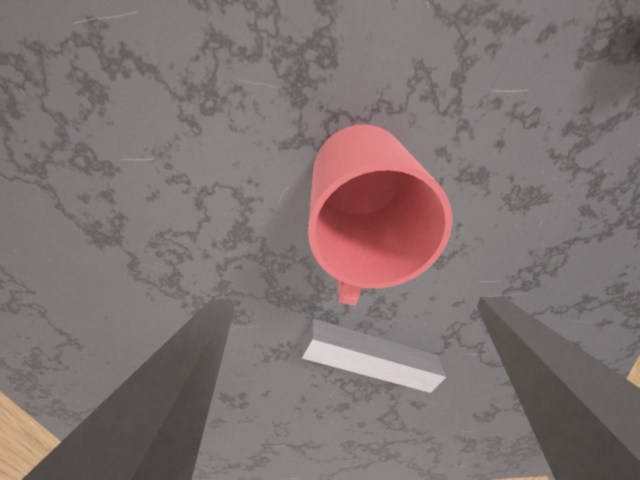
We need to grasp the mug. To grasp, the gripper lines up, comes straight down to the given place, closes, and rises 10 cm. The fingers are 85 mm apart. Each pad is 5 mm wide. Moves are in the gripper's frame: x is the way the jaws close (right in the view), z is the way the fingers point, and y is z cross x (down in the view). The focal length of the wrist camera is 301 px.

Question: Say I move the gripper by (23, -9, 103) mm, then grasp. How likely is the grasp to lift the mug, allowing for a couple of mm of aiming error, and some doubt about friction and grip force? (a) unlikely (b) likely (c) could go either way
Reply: b

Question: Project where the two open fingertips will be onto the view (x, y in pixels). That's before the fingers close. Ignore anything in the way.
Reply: (308, 179) and (445, 176)

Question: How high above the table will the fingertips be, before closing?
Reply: 68 mm

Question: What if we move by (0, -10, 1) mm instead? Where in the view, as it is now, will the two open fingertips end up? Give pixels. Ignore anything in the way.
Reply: (228, 280) and (485, 277)
